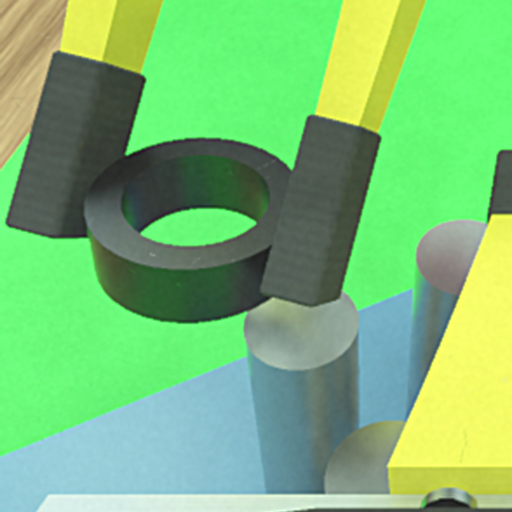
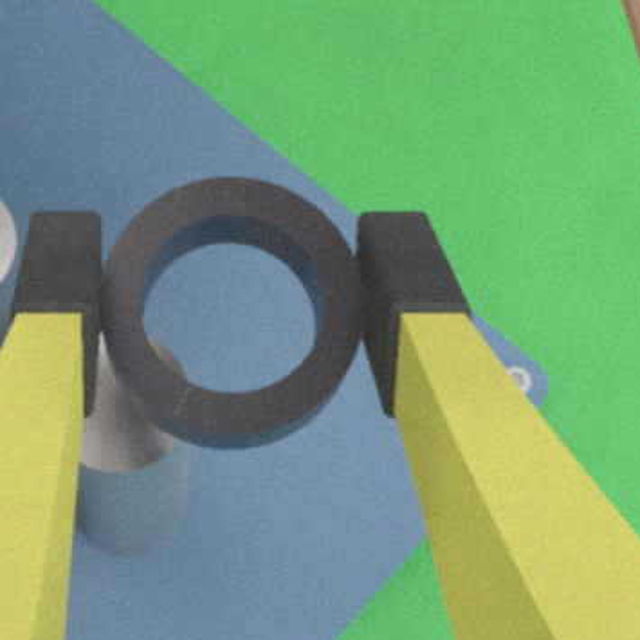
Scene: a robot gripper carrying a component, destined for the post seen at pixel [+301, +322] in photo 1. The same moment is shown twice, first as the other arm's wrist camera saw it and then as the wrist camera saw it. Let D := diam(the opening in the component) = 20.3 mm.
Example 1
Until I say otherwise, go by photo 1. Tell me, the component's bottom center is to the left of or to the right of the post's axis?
left
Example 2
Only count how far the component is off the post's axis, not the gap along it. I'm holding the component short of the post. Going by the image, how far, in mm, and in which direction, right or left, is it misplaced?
13.8 mm, left
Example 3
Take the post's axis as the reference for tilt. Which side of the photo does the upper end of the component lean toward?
The right.
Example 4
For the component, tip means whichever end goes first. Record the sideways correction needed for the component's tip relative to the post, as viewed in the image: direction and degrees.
Right, 3°
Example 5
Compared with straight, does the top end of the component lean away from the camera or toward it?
away
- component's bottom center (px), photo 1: (201, 252)
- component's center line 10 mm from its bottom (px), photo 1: (197, 202)
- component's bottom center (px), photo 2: (228, 325)
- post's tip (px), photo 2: (117, 400)
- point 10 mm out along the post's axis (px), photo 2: (115, 376)
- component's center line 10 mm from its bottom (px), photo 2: (231, 304)
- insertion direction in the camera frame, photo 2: [0.01, 0.39, 0.92]
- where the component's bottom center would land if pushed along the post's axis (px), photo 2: (223, 369)
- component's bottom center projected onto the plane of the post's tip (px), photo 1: (213, 320)
